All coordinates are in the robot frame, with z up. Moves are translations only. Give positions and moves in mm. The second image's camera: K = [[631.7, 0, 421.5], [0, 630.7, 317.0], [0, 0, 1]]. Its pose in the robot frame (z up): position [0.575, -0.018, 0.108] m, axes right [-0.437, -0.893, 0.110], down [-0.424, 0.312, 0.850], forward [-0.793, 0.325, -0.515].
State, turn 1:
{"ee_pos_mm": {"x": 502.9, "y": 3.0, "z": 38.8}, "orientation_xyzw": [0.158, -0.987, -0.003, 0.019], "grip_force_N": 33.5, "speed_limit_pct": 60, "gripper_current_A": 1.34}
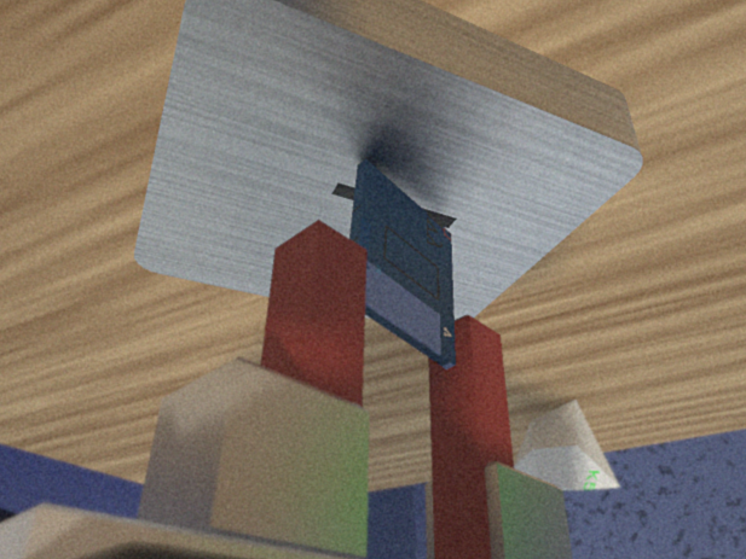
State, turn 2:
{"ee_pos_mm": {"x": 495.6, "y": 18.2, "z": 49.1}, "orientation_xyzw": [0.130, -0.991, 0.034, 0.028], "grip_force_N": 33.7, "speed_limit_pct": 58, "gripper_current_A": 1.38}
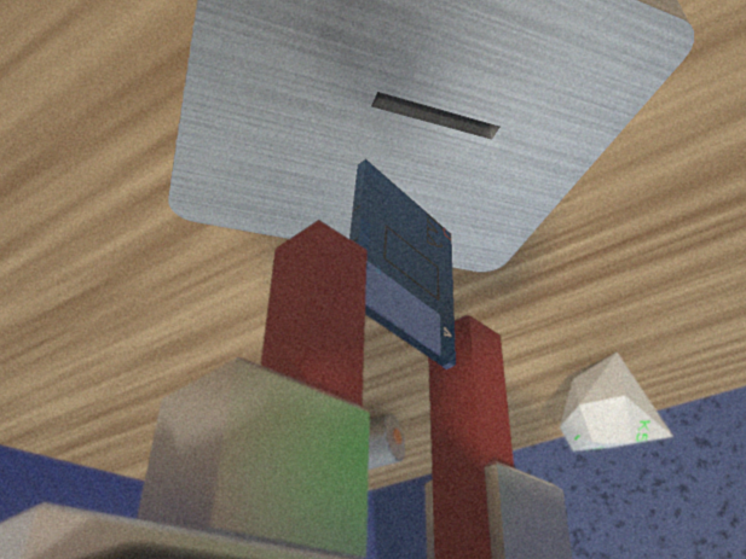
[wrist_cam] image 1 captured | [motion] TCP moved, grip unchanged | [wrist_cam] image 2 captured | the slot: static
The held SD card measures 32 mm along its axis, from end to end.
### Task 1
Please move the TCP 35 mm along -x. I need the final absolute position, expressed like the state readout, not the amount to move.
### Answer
{"x": 460.6, "y": 18.2, "z": 49.1}
